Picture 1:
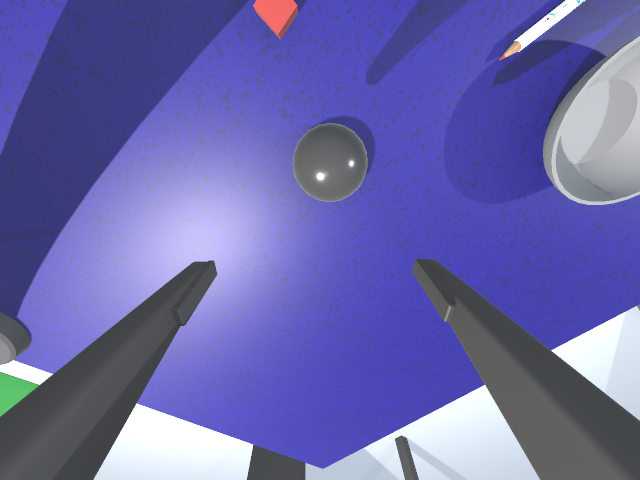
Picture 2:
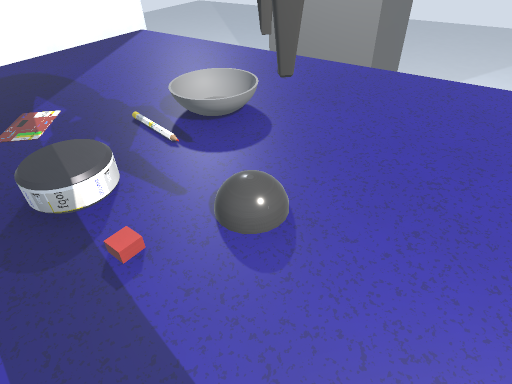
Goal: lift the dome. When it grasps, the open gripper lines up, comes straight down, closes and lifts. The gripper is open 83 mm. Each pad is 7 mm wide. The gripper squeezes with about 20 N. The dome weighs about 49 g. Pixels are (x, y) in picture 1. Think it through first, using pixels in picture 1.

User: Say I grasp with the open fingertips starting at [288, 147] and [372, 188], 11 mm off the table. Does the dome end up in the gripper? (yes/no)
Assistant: Way in: clear.
The fingers overlap it by 23 mm from their tips.
Width at the pads: 63 mm
Once gripped, the pads press on it about 20° from head-on.
Weight: about 49 g
Center of mass: [330, 166], 1 mm horizontally from the middle of where it's gripped
The pads can hold that.
Answer: yes
